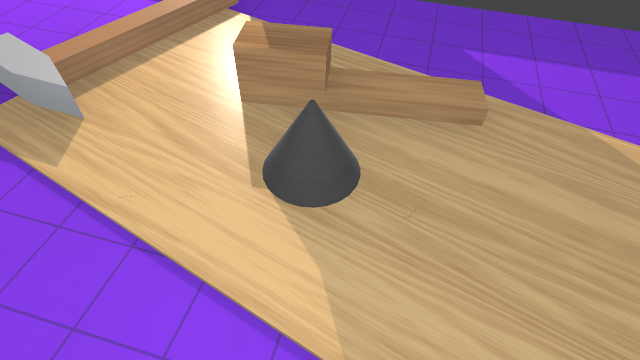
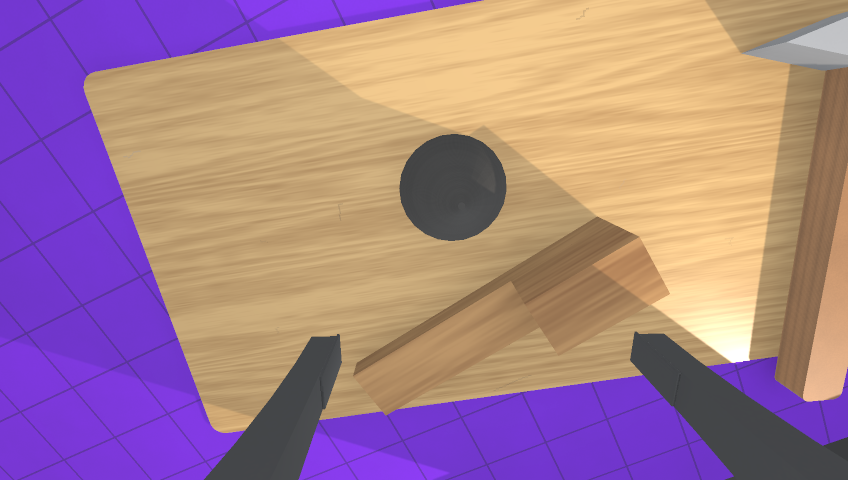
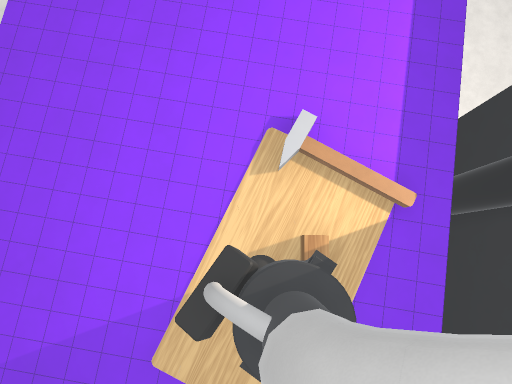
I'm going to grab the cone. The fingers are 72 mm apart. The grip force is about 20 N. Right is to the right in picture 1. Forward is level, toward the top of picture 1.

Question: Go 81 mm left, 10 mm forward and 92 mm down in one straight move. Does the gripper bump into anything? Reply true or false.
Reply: false
